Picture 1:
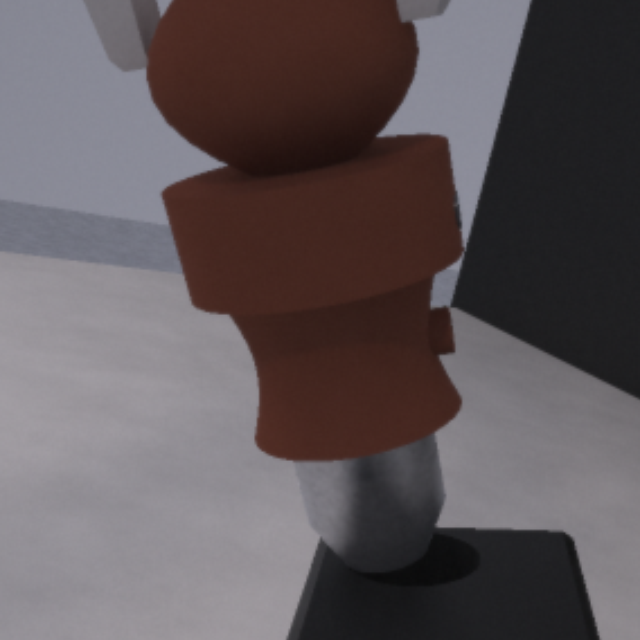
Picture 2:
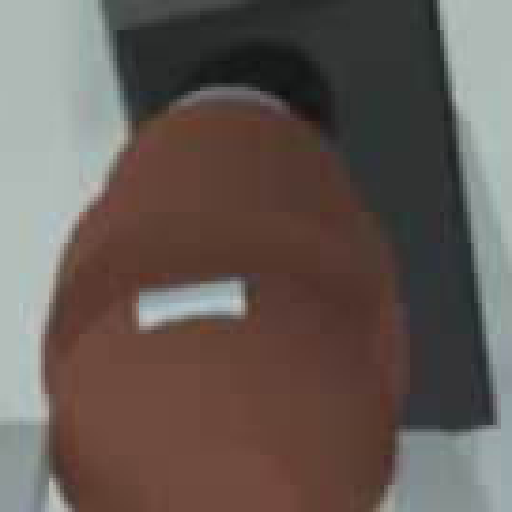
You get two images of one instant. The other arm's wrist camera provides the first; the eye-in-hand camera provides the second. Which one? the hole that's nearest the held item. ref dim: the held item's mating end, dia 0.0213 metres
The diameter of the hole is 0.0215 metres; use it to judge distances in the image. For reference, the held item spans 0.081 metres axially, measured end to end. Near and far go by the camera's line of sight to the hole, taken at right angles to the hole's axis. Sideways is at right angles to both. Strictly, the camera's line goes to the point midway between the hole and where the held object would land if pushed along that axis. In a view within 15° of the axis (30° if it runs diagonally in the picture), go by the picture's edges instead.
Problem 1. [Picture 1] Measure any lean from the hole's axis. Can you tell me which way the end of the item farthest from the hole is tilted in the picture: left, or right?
Left
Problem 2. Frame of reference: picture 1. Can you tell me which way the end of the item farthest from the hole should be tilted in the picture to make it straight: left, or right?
Right
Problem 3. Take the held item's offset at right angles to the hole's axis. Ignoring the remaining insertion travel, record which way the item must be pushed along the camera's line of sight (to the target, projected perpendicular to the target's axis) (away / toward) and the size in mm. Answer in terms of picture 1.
Away, 1.1 mm
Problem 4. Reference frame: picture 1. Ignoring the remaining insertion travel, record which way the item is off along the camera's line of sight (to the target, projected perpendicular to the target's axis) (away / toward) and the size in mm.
Toward, 1.1 mm
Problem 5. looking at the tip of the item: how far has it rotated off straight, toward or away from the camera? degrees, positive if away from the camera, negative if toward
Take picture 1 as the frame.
+5°
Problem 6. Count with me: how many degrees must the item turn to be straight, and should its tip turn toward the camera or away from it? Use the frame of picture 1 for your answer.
5 degrees, toward the camera.
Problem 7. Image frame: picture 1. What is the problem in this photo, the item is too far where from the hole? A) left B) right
A
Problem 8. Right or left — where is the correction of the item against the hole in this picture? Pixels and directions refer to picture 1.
Right
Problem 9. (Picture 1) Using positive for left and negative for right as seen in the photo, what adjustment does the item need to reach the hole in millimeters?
-4.2 mm
